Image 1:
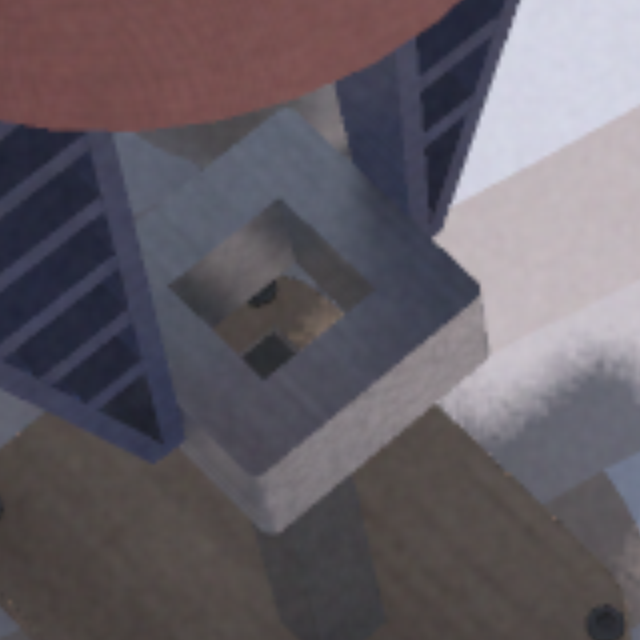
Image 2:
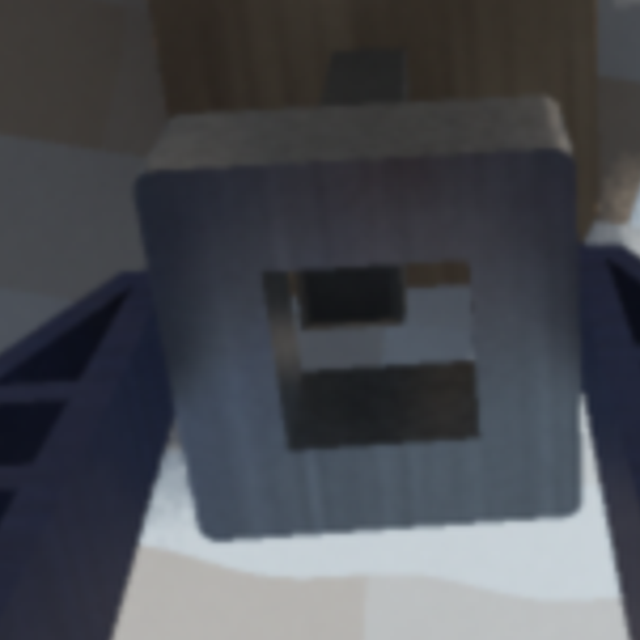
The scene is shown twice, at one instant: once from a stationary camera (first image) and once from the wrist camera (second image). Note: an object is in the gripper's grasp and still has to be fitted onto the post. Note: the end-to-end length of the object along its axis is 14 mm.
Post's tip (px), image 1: [269, 374]
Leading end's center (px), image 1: [287, 351]
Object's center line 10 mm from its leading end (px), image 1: [276, 305]
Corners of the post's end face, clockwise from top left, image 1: [221, 373], [273, 331], [317, 375], [265, 417]
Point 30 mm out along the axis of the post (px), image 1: [232, 231]
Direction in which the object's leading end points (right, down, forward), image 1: [0.00, 0.46, 0.89]
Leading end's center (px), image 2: [380, 285]
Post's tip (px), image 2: [347, 284]
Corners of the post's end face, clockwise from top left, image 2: [300, 247], [385, 242], [393, 320], [310, 325]
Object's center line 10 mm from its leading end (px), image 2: [376, 337]
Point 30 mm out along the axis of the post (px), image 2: [324, 466]
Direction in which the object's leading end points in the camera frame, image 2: [-0.08, -0.49, 0.87]
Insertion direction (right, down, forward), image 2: [-0.08, -0.49, 0.87]
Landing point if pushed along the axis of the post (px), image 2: [380, 280]
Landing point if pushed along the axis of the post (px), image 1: [288, 356]
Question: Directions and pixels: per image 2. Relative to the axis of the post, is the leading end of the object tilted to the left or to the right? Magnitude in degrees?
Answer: 0°
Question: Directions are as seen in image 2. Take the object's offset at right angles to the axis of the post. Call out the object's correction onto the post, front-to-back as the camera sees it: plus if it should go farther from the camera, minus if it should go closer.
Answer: +0.7 mm
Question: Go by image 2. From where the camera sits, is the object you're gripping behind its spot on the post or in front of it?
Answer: In front
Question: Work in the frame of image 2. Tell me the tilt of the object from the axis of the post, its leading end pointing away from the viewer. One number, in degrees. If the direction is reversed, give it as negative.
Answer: 0
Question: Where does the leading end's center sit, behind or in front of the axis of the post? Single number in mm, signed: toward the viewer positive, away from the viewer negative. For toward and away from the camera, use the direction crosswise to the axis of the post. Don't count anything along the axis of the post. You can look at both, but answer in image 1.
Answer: -1.5
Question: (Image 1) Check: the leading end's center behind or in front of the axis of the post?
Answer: Behind
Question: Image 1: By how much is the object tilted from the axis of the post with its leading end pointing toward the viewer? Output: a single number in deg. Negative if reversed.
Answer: 0
